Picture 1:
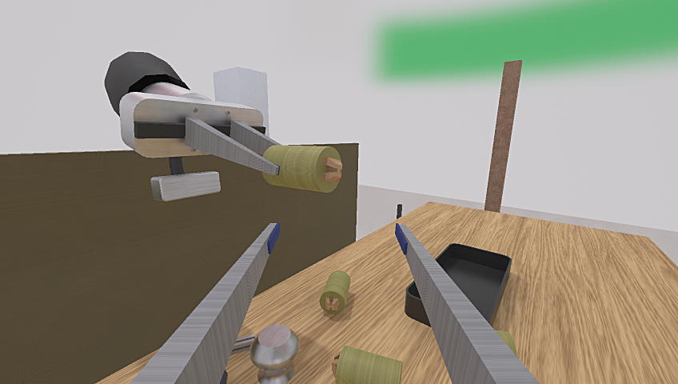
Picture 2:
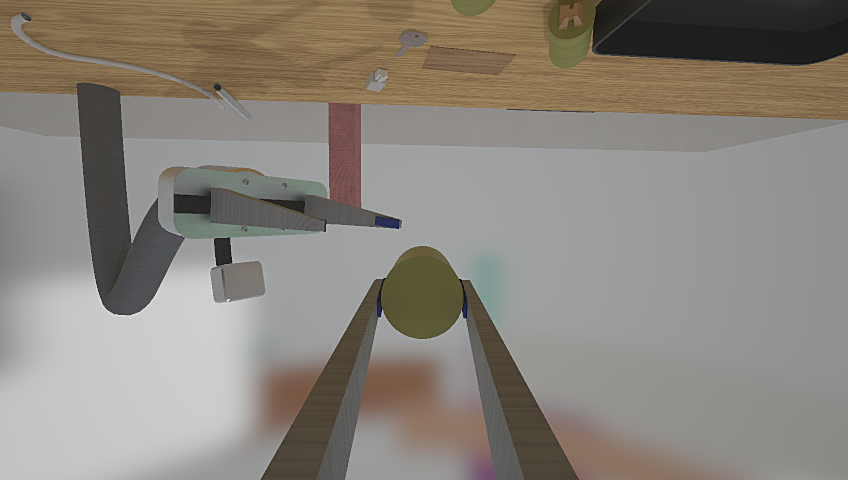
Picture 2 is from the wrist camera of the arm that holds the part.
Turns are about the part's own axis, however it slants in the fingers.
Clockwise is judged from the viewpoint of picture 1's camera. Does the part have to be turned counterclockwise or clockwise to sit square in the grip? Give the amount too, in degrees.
Counterclockwise, 11.6 degrees
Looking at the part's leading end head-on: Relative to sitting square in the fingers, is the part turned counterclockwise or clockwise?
Clockwise
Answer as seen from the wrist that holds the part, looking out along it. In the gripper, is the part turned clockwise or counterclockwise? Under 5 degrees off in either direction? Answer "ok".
Counterclockwise
